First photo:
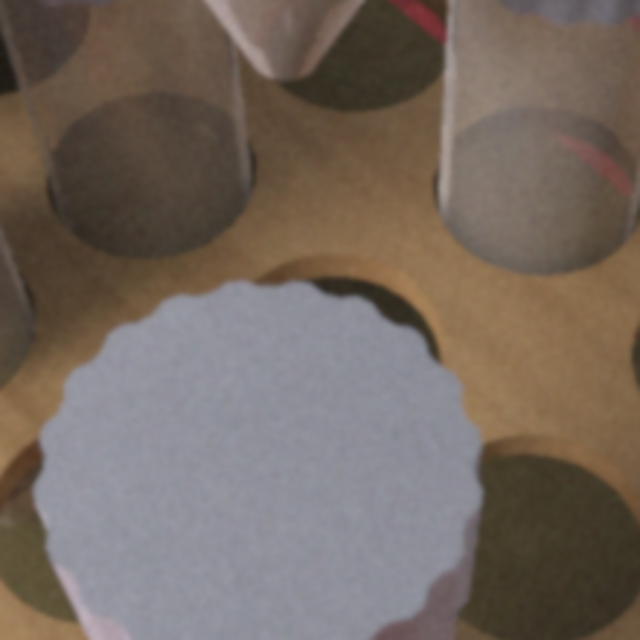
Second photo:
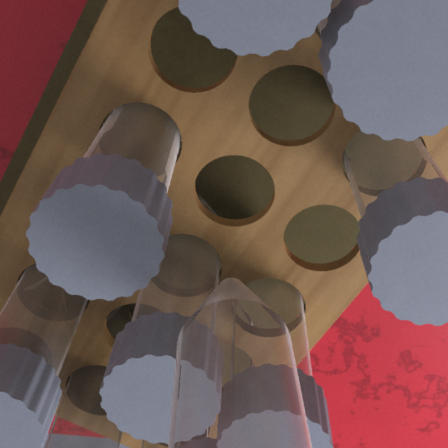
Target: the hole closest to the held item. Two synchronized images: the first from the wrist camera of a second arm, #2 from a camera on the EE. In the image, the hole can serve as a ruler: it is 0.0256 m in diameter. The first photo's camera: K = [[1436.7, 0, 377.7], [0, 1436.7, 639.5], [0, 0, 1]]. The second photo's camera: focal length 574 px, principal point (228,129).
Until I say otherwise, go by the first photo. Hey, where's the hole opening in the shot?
(332,344)

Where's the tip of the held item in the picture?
(284,51)

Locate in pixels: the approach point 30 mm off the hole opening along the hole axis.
(321,163)

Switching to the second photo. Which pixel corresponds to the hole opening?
(234,191)

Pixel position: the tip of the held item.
(231,288)

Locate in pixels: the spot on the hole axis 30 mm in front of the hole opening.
(231,246)

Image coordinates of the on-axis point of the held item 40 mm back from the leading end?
(237,416)

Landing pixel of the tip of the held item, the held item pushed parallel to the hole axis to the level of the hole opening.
(235,199)

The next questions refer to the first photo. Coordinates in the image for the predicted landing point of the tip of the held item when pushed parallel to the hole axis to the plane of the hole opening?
(308,341)

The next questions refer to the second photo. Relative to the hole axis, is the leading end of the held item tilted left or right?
left

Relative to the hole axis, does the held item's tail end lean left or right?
right

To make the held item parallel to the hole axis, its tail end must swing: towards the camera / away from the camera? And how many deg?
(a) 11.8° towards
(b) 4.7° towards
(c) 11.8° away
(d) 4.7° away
d

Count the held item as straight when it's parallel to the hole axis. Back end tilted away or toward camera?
toward

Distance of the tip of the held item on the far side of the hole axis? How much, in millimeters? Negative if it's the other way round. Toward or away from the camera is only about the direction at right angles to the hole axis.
2.7

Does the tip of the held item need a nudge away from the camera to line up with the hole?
no
